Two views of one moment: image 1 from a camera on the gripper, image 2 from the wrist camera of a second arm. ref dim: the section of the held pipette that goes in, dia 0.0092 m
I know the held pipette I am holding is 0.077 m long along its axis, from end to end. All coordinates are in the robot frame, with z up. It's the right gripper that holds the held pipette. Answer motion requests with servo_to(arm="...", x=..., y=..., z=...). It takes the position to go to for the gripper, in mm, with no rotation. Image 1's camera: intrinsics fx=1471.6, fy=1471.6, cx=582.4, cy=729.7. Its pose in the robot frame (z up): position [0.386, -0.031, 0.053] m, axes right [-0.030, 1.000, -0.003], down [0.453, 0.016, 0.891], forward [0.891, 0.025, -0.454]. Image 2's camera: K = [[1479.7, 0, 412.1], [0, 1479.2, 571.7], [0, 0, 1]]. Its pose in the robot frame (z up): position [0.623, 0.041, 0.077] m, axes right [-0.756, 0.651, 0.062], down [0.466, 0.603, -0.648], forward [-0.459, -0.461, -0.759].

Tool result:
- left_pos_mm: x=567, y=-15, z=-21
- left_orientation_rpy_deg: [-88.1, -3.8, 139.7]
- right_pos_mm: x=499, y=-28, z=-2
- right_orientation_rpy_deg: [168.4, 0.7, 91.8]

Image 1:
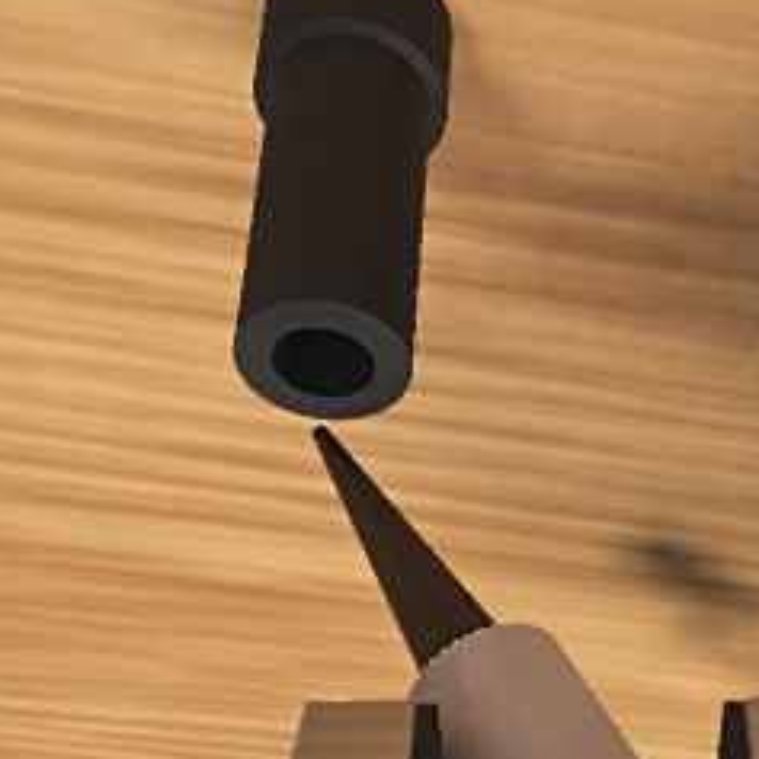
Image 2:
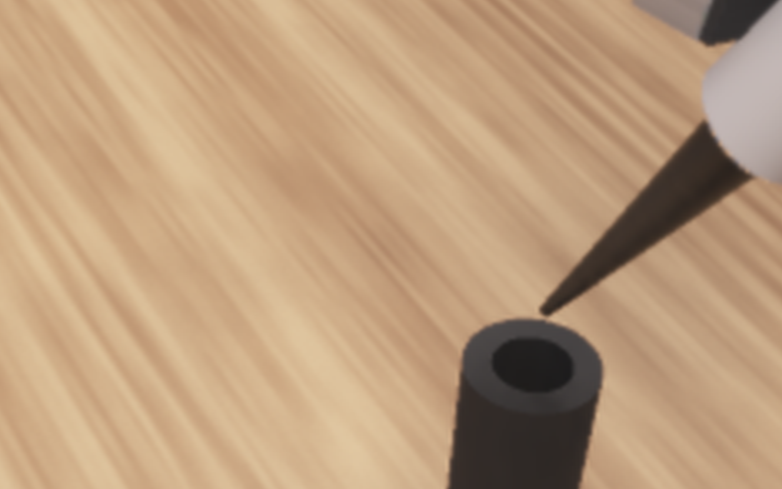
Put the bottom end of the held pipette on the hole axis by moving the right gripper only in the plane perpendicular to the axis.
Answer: servo_to(arm="right", x=499, y=-28, z=-2)
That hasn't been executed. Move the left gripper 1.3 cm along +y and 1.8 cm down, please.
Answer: servo_to(arm="left", x=567, y=-2, z=-39)
